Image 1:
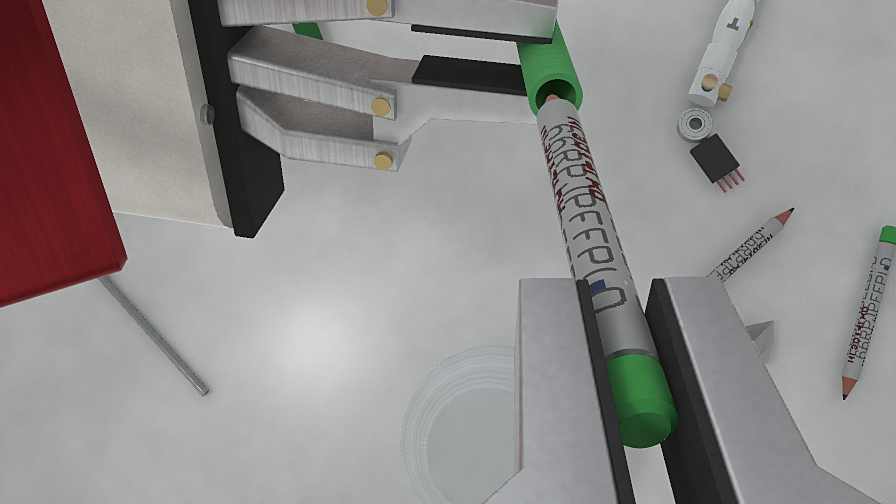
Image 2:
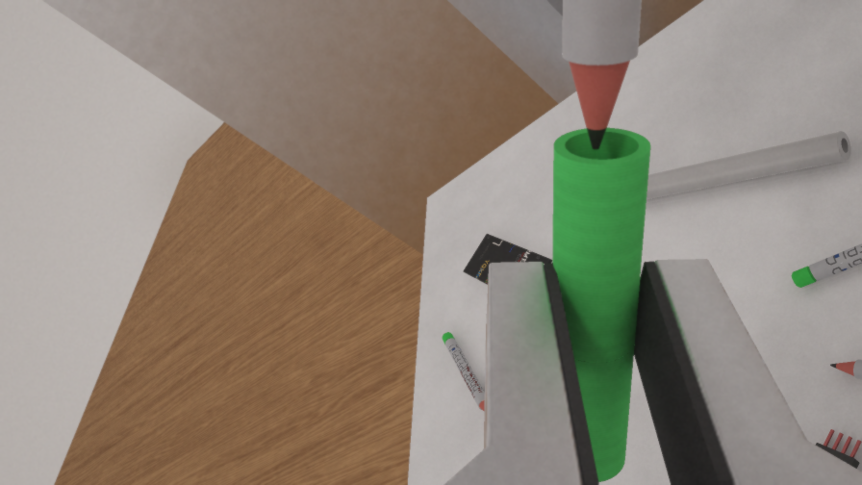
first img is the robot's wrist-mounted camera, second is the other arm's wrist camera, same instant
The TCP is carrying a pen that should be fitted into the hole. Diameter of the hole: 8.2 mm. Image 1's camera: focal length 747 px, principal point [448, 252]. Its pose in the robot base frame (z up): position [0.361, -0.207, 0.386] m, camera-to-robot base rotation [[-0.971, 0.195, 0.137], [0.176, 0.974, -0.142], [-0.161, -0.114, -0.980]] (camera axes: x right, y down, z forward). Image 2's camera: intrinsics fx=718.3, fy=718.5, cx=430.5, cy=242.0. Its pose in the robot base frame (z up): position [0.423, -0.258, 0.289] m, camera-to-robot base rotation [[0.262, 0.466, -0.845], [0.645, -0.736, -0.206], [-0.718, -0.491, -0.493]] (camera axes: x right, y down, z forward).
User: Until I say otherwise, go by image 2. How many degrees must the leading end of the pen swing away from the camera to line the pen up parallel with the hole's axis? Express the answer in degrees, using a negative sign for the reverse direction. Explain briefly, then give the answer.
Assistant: If it were straight, the pen would be seen about 67° from end-on
It's seen about 67° from end-on
Its rear end leans 67 - 67 = 0°
Answer: 0
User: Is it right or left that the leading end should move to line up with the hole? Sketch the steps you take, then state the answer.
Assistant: Leading end at [595, 148], hole at [601, 144]
Gap along the axis ≈ 0.1 mm
Pushed straight in, it lands at [595, 149]
Its miss has a component of 5.6 px left
Scale that way ≈ 9.12 px/mm
Offset = 5.6 / 9.12 = 0.6 mm
Answer: Right
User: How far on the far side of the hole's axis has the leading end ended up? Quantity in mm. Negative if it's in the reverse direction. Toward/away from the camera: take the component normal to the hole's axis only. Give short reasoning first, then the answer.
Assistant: Image 2: leading end at [595, 148], hole at [601, 144]
Image 1: leading end at [550, 94], hole at [555, 98]
Let g be the gap along the axis, d the offset away from image 2's camera, and s the offset to the right in image 2
s ≈ -0.6 mm
In image 2 it looks -0.4 mm out along the axis: 0.92 g + 0.39 d = -0.4
In image 1 it looks -0.8 mm across the axis (right is positive): 0.84 d - 0.55 s = -0.8
Solving: g = 0.1 mm, d = -1.3 mm
Answer: -1.3
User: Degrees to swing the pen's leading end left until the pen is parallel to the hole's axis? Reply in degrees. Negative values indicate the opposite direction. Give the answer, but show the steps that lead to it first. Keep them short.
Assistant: Leading end at [595, 148]
10 mm back along its center line: [599, 59]
If it were straight, that would be at [599, 59]
The difference has a component of 0.0 px left
At about 9.79 px/mm, that's 0.0 / 9.79 = 0.0 mm
Its rear end leans asin(0.0 / 10) = 0° that way
Answer: 0
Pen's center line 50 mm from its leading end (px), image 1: [590, 239]
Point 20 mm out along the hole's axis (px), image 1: [569, 145]
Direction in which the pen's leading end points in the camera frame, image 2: [0.08, 0.86, 0.50]
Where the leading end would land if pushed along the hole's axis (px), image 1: [550, 94]
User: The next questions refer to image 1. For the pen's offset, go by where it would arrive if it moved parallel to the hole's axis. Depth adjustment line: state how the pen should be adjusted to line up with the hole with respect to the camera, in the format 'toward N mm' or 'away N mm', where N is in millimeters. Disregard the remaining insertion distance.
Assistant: away 1.2 mm
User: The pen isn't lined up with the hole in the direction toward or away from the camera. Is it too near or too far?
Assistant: Too near
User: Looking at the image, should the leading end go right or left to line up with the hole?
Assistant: Right
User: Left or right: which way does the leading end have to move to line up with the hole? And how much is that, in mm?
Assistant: Right, 0.8 mm
